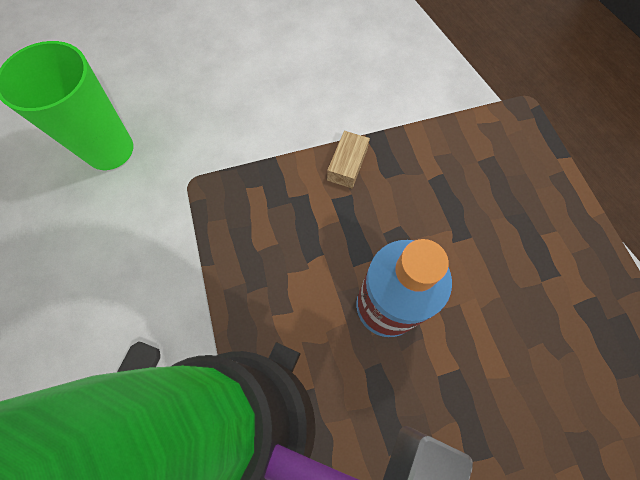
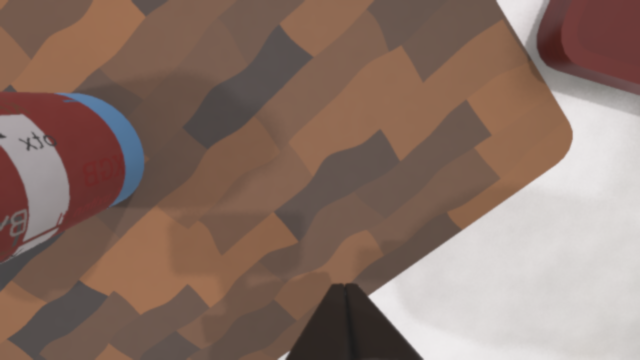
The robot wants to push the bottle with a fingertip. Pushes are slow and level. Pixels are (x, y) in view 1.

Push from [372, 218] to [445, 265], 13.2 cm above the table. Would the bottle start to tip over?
Yes.
